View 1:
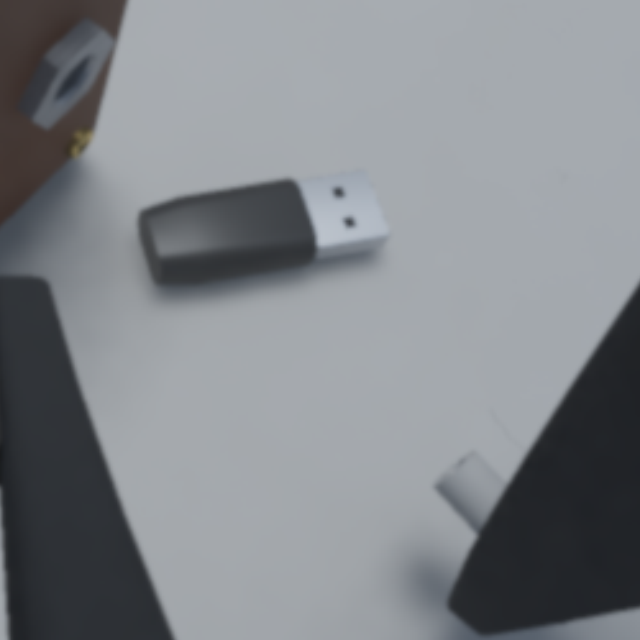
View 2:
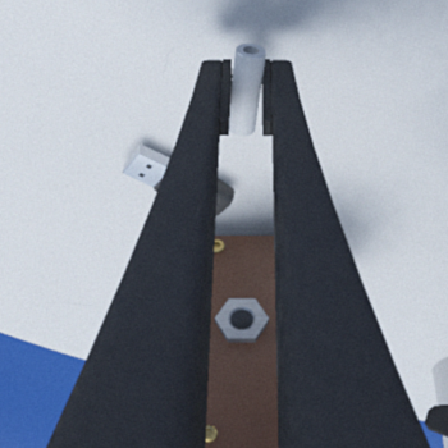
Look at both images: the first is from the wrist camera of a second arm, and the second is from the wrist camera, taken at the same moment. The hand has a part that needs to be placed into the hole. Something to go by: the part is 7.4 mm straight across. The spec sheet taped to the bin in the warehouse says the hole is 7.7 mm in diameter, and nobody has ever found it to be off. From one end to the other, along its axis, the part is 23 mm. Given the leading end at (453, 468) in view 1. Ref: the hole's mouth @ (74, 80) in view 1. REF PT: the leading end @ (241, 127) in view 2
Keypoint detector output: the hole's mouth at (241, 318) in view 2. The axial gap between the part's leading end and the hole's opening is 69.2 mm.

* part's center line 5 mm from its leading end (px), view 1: (480, 497)
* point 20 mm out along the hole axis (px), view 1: (191, 170)
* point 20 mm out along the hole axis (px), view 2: (240, 288)
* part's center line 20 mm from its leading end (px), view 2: (249, 61)
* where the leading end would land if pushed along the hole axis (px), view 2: (244, 270)
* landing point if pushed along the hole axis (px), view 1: (55, 154)

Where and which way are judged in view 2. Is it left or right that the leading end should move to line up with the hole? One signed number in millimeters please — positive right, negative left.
-1.5

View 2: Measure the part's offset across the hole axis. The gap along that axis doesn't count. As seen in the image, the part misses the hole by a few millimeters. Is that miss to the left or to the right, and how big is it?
To the right, 1.5 mm

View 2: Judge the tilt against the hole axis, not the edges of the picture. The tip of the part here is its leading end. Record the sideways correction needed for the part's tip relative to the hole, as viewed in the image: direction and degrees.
Right, 7°

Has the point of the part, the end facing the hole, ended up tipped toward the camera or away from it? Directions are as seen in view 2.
Toward the camera

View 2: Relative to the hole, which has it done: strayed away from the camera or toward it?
away
